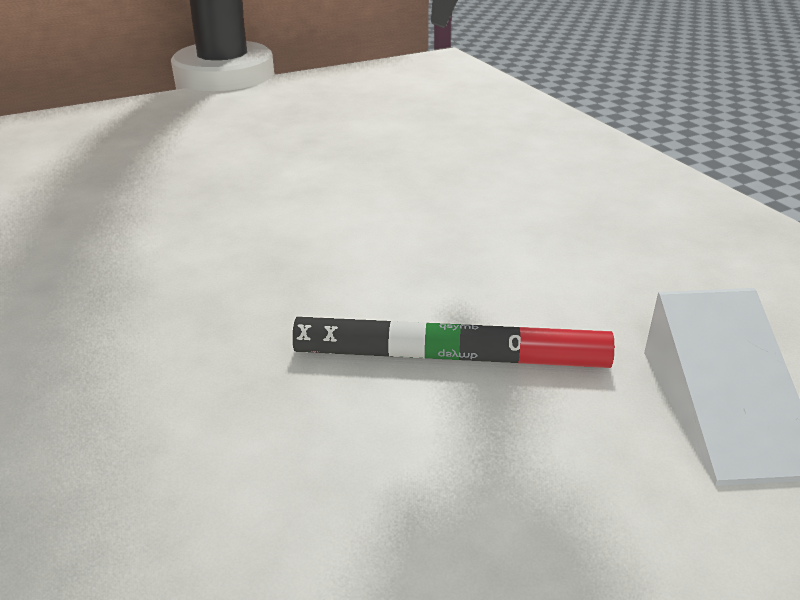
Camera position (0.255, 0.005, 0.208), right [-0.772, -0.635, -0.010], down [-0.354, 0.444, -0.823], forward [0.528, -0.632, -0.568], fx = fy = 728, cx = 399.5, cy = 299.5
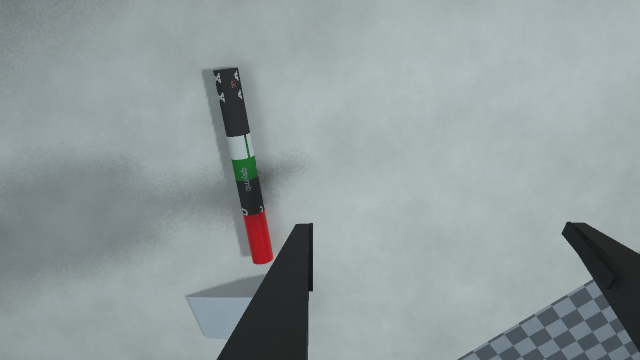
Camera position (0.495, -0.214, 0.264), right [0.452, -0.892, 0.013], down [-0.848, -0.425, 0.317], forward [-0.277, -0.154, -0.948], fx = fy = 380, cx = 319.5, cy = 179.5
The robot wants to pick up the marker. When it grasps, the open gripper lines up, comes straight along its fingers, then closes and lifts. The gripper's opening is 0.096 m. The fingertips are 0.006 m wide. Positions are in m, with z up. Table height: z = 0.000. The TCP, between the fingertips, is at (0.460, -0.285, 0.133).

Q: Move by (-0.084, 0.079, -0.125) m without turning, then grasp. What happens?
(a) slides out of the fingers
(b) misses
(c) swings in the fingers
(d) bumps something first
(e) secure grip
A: e

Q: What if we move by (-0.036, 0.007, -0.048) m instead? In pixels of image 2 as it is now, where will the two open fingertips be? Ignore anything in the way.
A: (270, 239) and (453, 238)

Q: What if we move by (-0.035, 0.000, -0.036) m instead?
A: (281, 254) and (475, 253)

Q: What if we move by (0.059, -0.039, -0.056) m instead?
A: (439, 113) and (632, 113)
